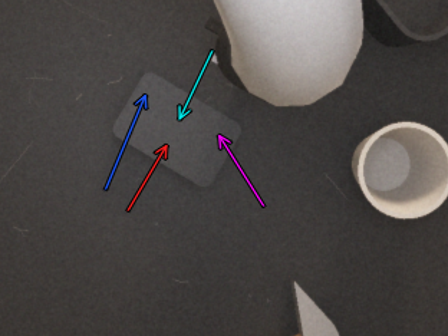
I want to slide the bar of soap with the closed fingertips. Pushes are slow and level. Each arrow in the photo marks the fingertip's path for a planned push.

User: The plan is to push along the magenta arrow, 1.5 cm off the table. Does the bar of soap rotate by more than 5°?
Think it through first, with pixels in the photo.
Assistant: The push goes from [263, 205] to [219, 135].
In the photo, it goes mostly up.
The center of mass is at [176, 129].
The push's line passes right of the center of mass.
Pushing up, right of the center of mass, turns it counterclockwise.
Answer: Yes
